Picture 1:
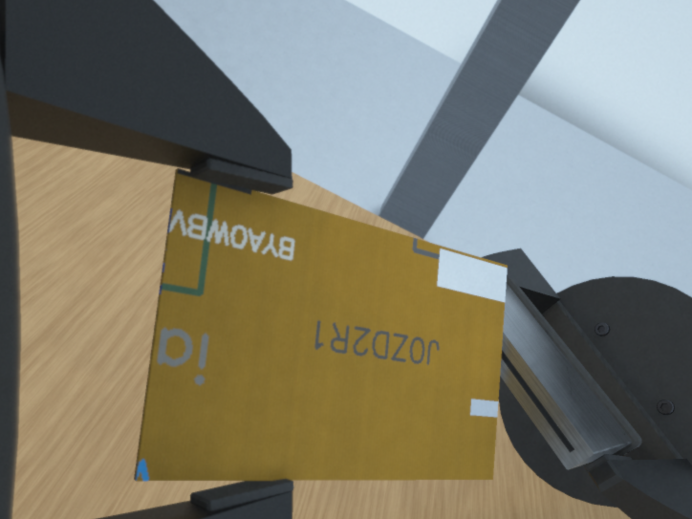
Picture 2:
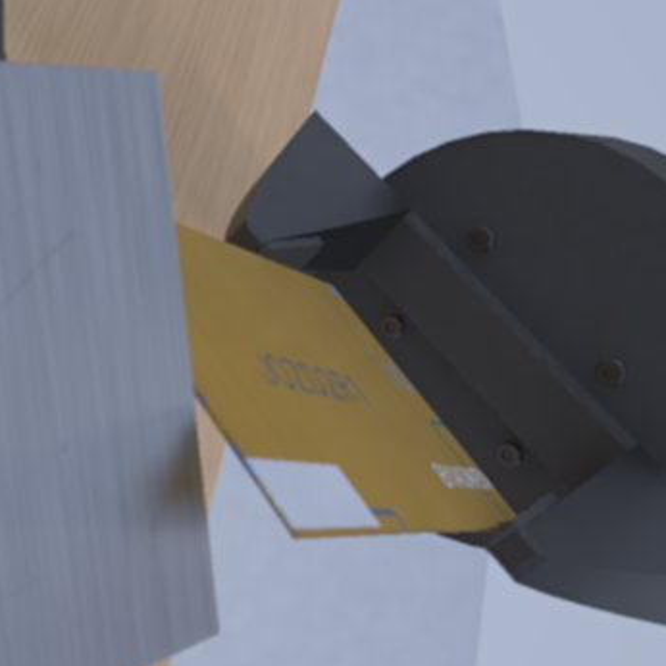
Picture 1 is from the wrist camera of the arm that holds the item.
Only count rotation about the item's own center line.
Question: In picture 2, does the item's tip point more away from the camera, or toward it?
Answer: Toward
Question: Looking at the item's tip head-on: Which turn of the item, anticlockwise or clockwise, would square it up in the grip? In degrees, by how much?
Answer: Anticlockwise, 2 deg
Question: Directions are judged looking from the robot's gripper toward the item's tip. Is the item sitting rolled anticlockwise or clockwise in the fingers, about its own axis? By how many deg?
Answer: Anticlockwise, 2 deg
